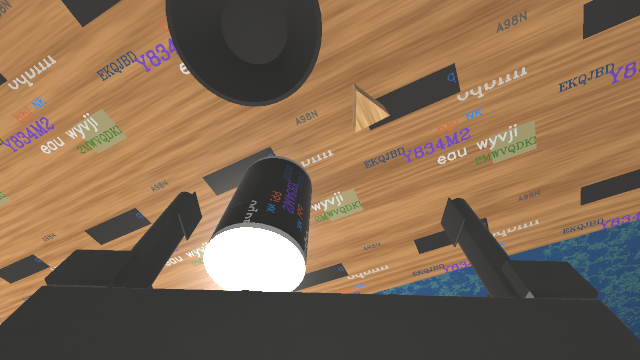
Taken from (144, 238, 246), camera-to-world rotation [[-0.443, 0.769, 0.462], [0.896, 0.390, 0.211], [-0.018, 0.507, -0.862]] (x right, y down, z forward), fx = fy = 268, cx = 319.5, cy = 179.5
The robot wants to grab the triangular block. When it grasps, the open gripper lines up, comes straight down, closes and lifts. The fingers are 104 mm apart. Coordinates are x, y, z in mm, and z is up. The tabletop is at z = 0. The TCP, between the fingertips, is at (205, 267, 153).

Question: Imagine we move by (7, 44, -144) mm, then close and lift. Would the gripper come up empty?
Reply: Yes

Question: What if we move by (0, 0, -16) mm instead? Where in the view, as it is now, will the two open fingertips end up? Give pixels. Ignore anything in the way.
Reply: (212, 185) and (431, 190)

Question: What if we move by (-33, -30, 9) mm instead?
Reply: (116, 110) and (448, 117)
